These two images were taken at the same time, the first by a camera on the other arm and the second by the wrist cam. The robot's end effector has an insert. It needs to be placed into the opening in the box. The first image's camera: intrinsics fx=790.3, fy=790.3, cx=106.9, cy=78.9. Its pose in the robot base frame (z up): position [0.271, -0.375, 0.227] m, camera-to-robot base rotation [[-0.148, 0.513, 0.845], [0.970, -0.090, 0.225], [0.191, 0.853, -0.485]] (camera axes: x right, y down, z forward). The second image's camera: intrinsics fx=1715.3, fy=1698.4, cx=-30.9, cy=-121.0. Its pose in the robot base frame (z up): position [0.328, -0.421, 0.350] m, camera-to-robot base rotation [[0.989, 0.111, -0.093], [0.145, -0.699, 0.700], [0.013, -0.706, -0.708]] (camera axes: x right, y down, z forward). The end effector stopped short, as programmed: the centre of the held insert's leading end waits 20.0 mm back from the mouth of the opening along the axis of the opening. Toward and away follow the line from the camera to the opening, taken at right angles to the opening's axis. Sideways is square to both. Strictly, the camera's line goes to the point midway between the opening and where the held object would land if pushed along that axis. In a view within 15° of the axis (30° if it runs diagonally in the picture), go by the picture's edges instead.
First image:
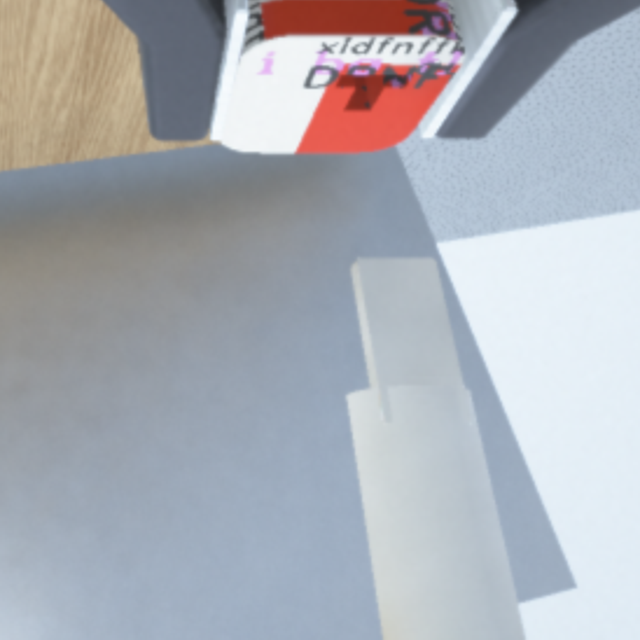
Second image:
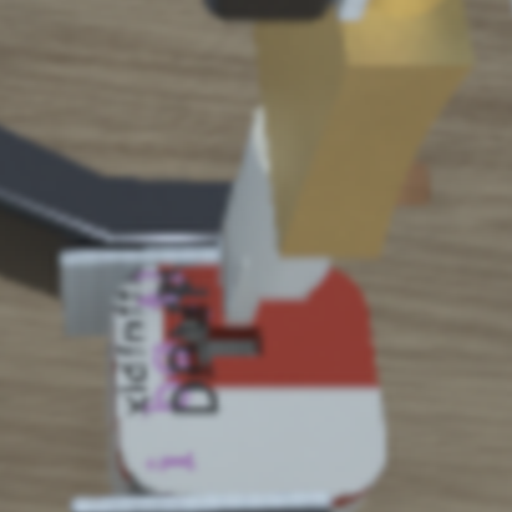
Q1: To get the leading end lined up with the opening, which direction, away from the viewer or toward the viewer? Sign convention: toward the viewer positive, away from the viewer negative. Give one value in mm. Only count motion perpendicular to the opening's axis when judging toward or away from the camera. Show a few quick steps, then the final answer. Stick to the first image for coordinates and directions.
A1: The first image: leading end at (384, 269), opening at (366, 93)
The second image: leading end at (262, 284), opening at (223, 341)
Let g be the gap along the axis, d the offset away from the first image's camera, and s the offset to the right in the first image
s ≈ -1.7 mm
In the first image it looks 18.0 mm out along the axis: 0.88 g + 0.48 d = 18.0
In the second image it looks 1.7 mm across the axis (right is positive): 0.74 d - 0.67 s = 1.7
Solving: g = 20.0 mm, d = 0.8 mm
=> 0.8

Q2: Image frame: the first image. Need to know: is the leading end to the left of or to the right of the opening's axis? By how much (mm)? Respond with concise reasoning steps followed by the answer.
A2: Leading end at (384, 269), opening at (366, 93)
Gap along the axis ≈ 20.0 mm
Pushed straight in, it lands at (352, 99)
Its miss has a component of 15.6 px to the left
Scale that way ≈ 9.16 px/mm
Offset = 15.6 / 9.16 = 1.7 mm
=> Left, 1.7 mm
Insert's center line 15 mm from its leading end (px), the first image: (414, 429)
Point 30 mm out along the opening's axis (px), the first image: (422, 369)
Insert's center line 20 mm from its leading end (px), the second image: (292, 198)
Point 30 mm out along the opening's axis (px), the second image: (260, 229)
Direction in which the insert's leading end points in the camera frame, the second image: [0.01, 0.56, 0.83]
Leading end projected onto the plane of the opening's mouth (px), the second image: (237, 353)
